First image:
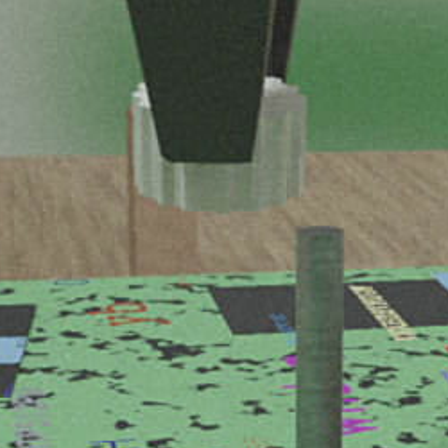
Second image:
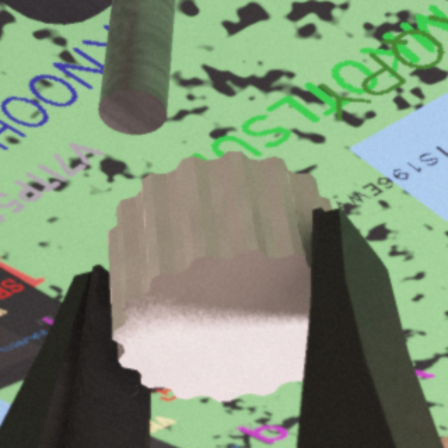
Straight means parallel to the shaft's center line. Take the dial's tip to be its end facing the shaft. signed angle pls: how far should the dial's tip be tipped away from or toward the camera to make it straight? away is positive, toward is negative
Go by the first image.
-10°

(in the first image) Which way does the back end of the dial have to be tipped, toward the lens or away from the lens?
Away from the lens

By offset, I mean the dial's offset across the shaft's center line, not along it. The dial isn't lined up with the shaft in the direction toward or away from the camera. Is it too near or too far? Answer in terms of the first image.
Too near

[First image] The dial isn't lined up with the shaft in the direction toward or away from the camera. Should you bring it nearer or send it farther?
Farther

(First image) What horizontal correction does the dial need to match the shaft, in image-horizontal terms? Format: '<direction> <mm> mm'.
right 17 mm

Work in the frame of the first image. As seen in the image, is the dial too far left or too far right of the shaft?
Too far left

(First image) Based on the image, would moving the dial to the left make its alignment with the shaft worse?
Yes
